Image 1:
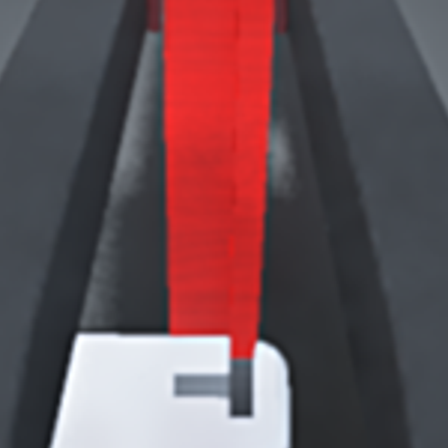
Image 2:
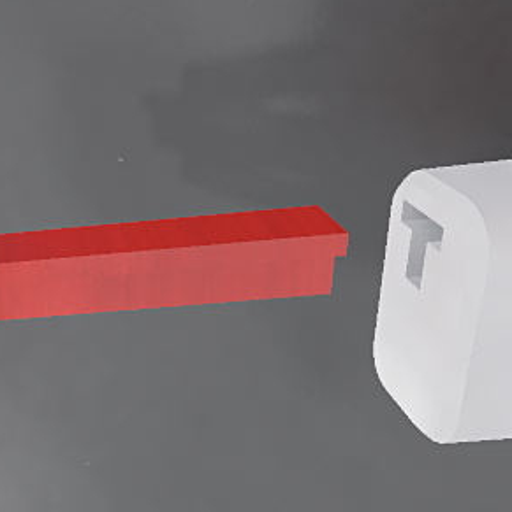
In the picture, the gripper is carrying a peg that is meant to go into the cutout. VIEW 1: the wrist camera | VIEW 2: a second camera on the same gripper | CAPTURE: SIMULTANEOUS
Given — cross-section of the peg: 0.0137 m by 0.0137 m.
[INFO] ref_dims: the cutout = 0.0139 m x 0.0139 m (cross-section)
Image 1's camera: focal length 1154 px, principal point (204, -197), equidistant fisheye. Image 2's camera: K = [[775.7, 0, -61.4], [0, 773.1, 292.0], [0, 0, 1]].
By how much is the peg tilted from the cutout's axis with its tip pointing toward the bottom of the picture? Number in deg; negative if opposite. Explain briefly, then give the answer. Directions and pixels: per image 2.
Tip at (328, 253)
50 mm back along its center line: (50, 277)
If it were straight, that would be at (50, 282)
The difference has a component of 4.7 px toward the top of the picture
At about 5.31 px/mm, that's 4.7 / 5.31 = 0.9 mm
Its rear end leans asin(0.9 / 50) = 1° that way, so its tip points toward the bottom of the picture
=> 1
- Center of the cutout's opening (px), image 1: (213, 385)
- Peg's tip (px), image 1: (213, 325)
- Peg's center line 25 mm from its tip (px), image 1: (214, 221)
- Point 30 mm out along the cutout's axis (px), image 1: (211, 270)
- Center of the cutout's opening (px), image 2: (417, 249)
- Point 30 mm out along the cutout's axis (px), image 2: (242, 266)
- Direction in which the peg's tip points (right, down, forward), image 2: [0.99, -0.08, -0.09]
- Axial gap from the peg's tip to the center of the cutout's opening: 14.5 mm
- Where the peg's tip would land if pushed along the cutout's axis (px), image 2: (412, 244)
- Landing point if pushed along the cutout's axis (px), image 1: (214, 378)
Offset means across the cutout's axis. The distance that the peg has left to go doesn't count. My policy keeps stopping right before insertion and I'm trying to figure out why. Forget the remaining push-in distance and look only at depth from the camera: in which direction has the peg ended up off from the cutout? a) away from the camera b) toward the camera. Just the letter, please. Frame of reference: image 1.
a
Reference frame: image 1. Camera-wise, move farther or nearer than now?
Nearer
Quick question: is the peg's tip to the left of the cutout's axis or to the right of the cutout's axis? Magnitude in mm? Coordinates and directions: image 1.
0.1 mm right
